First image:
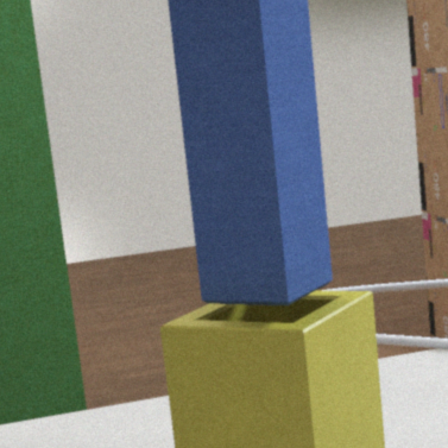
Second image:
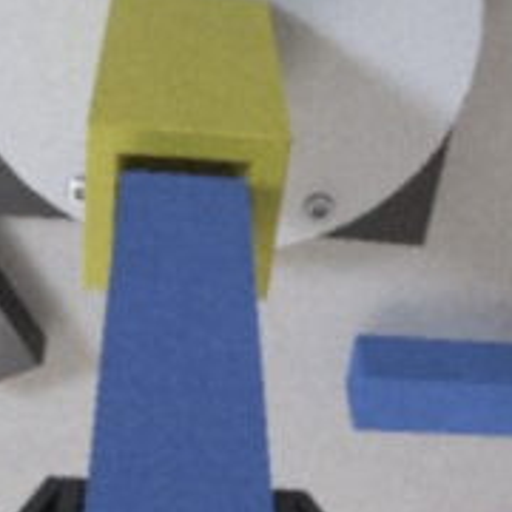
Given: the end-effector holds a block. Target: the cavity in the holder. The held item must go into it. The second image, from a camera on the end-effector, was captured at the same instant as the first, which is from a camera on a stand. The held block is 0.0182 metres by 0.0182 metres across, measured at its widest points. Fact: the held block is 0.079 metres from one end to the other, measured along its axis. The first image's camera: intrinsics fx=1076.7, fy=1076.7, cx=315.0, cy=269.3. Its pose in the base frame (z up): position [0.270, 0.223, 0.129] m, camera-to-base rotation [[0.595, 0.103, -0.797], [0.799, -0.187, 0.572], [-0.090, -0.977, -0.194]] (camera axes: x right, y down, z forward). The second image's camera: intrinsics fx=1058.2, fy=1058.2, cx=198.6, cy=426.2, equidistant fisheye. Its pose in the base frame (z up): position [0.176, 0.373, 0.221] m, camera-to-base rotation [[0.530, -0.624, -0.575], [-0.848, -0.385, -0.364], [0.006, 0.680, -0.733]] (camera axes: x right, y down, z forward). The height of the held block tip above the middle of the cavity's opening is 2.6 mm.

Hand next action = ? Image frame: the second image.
It's lined up and straight, so guide it straight in.
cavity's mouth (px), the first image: (269, 307)
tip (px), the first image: (268, 293)
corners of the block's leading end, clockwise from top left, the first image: (207, 303), (252, 283), (327, 284), (287, 305)
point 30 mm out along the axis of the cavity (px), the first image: (253, 148)
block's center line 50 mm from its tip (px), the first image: (241, 22)
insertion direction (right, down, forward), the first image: [0.09, 0.98, 0.19]
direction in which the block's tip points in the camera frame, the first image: [0.09, 0.98, 0.19]
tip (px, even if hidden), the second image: (179, 225)
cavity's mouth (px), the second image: (181, 216)
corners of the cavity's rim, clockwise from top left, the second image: (120, 156), (252, 165), (238, 273), (114, 265)
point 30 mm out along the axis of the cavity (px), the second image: (179, 339)
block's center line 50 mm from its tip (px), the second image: (175, 463)
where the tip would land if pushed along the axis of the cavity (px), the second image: (179, 216)
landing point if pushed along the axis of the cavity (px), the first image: (270, 307)
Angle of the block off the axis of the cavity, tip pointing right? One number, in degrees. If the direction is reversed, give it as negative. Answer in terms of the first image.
0
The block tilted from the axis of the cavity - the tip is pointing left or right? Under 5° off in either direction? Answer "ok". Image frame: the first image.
ok
